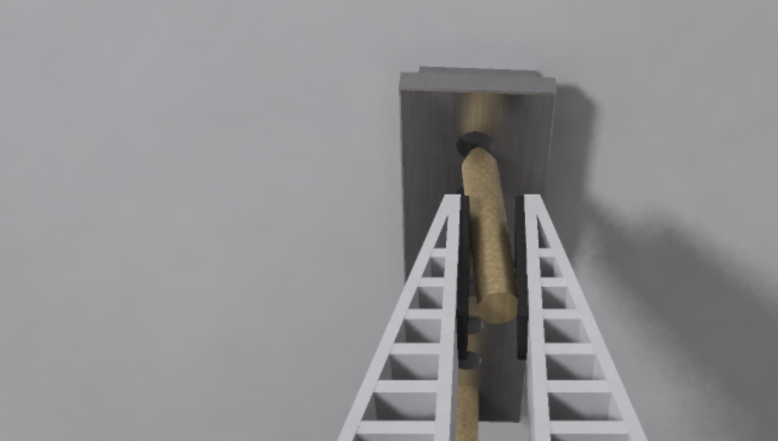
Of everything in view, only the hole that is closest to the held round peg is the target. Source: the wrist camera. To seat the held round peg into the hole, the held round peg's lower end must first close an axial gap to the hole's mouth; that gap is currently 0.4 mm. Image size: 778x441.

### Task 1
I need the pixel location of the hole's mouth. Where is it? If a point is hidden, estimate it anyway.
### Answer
(475,146)
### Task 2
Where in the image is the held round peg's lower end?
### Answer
(478,155)
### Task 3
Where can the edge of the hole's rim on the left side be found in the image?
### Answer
(456,145)
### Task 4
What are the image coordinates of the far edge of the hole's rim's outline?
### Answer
(474,160)
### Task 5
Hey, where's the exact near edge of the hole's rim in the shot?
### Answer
(475,131)
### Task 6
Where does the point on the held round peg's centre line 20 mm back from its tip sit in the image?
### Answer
(486,214)
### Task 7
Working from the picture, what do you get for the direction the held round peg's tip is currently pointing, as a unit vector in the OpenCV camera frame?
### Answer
[-0.09, -0.61, 0.79]
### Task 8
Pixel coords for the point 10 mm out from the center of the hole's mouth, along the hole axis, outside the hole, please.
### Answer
(474,177)
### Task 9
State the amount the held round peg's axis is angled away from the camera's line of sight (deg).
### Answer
35.3
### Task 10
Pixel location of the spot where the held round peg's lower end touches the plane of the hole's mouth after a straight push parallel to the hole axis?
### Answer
(478,154)
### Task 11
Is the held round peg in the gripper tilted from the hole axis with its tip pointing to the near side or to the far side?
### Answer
Far side
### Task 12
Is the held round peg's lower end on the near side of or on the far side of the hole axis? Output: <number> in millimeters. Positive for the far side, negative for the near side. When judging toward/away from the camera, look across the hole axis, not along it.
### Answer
2.1
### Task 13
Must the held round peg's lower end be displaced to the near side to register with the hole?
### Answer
Yes
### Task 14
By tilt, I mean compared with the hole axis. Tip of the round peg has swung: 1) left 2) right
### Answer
1
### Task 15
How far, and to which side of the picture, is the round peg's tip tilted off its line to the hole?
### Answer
5.0° to the left
